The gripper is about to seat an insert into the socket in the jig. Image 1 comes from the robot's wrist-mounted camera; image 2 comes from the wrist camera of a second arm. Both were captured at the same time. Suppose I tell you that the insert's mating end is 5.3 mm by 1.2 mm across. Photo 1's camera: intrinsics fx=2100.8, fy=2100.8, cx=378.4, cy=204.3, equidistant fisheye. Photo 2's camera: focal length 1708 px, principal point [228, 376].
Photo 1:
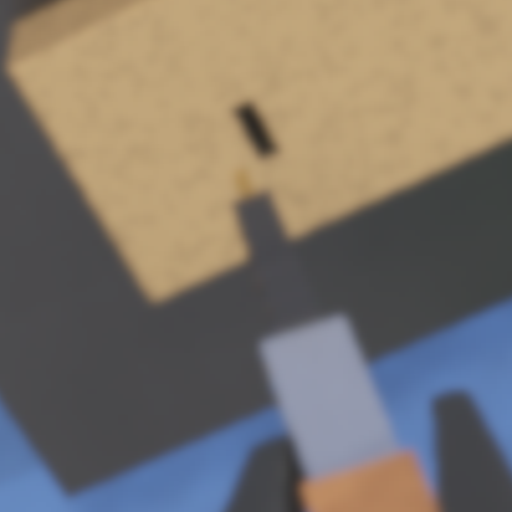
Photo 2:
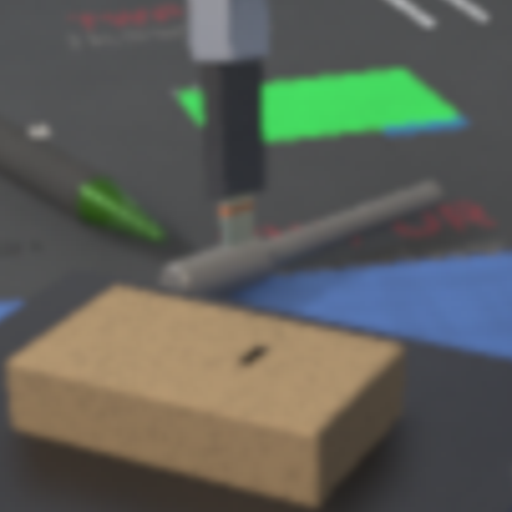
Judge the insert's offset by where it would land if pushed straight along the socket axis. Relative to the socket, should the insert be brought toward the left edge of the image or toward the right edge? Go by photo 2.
It should be brought toward the right edge.
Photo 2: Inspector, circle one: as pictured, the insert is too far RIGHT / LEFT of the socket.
Left
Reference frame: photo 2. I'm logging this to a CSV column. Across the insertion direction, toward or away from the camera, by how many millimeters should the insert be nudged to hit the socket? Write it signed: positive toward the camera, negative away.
-3
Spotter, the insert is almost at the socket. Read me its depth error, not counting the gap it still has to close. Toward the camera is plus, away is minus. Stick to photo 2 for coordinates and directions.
+3 mm
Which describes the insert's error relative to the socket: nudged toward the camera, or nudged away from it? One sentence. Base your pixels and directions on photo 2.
It's nudged toward the camera.
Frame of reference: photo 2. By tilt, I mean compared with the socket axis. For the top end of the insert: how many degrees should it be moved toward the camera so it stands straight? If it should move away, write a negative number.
+11°
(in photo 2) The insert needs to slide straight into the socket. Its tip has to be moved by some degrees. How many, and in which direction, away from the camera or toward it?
11 degrees, away from the camera.
